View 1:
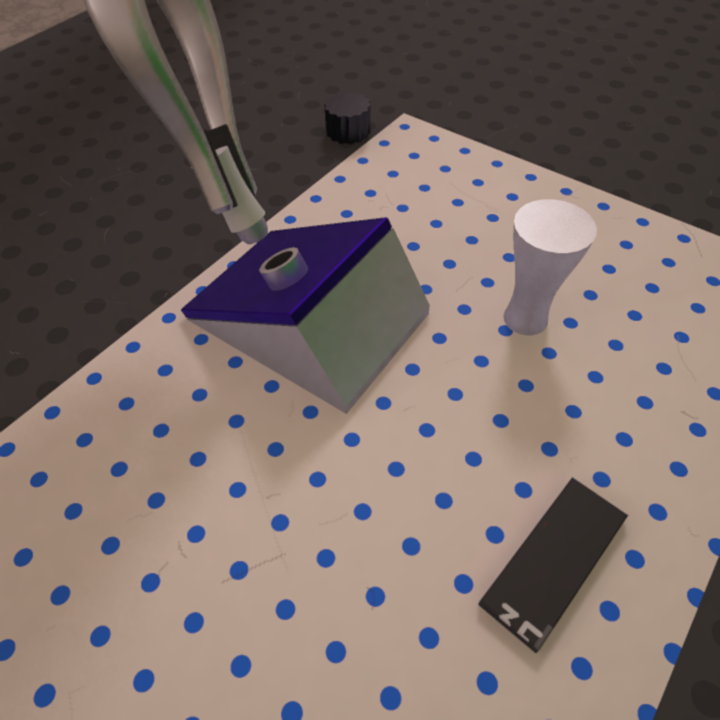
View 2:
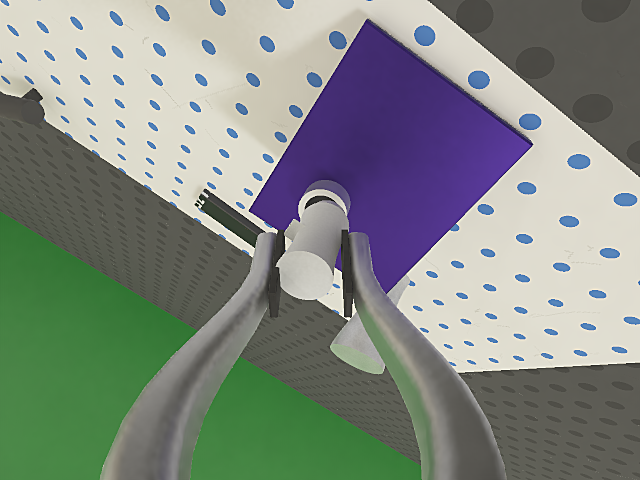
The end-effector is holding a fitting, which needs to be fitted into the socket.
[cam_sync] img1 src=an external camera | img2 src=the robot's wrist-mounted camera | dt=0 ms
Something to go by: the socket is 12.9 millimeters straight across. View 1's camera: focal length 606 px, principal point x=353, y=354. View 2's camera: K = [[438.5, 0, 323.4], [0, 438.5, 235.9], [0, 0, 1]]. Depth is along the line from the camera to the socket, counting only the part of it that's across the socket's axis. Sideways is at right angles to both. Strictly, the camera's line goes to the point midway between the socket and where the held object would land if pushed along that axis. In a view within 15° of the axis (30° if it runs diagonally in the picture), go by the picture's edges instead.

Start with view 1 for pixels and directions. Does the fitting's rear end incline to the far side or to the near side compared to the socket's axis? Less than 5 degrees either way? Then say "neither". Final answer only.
neither

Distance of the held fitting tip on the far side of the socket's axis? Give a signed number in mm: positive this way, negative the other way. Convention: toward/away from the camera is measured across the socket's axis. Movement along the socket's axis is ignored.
+6.1

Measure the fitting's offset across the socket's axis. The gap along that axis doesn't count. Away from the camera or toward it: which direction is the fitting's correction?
Toward the camera.

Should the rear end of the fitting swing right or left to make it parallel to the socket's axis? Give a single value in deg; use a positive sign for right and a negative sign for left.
-1

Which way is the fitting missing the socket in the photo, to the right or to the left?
It's missing it to the left.

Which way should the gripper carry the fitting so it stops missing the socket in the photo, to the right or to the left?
It should carry it to the right.
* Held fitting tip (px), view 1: x=257, y=237
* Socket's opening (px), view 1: x=278, y=260
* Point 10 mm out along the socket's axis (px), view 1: x=265, y=238
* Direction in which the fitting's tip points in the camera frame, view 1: [0.43, 0.76, 0.50]
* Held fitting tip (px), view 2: x=329, y=213
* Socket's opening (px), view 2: x=322, y=212
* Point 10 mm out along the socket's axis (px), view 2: x=316, y=225
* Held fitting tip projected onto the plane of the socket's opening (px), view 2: x=334, y=200
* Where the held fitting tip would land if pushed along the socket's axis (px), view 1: x=270, y=259
